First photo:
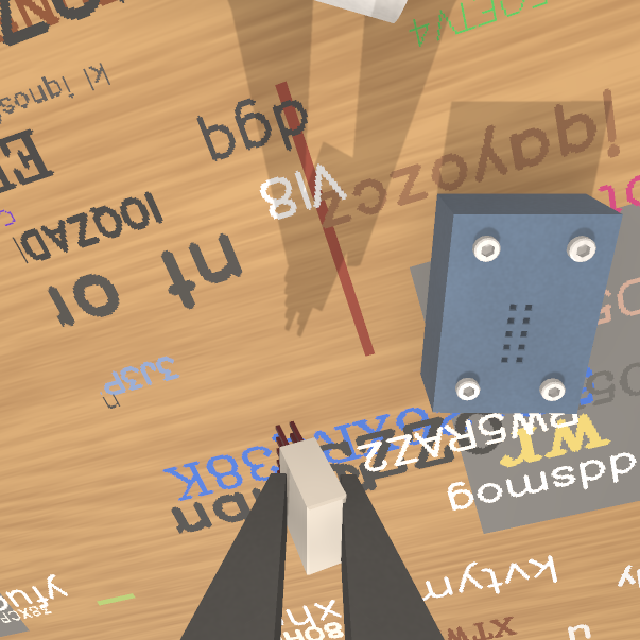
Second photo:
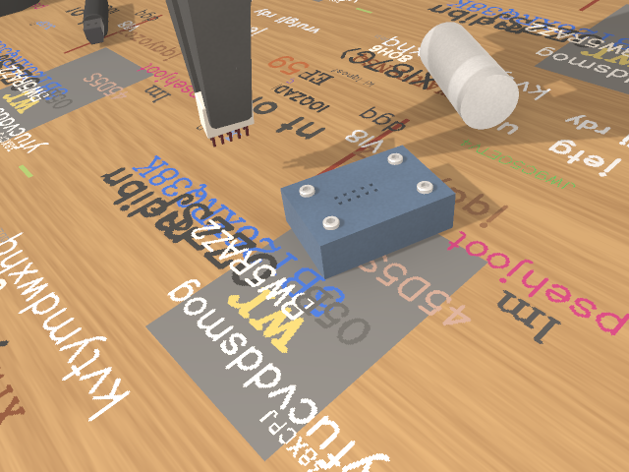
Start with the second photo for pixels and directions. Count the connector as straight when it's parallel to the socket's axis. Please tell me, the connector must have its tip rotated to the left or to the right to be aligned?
To the right.
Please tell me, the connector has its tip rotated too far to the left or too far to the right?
Too far to the left.
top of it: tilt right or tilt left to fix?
left
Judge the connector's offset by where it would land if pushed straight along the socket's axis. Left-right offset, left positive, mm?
31.8 mm
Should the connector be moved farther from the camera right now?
No
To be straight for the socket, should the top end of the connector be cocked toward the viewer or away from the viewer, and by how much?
Away from the viewer, 21°
